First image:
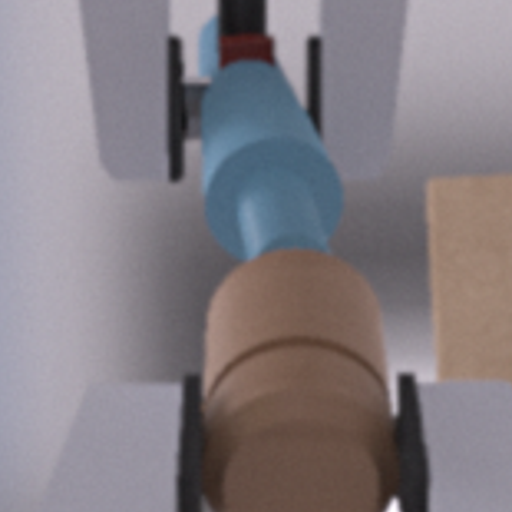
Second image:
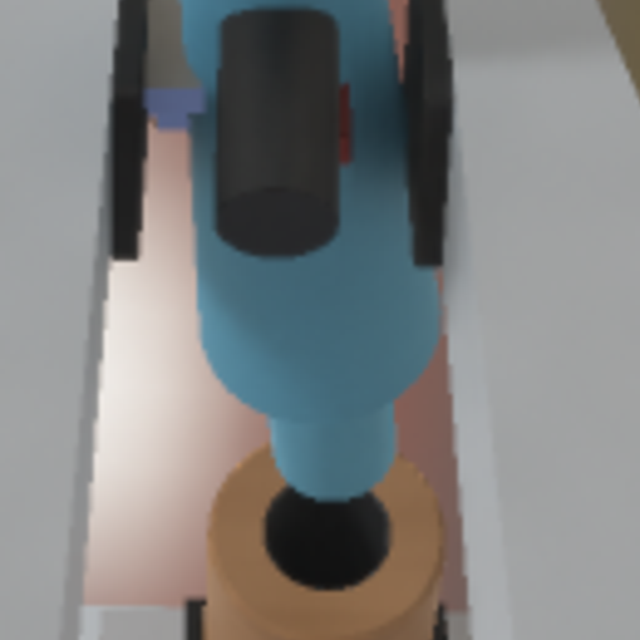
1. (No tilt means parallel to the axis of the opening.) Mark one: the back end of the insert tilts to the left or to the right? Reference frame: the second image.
left
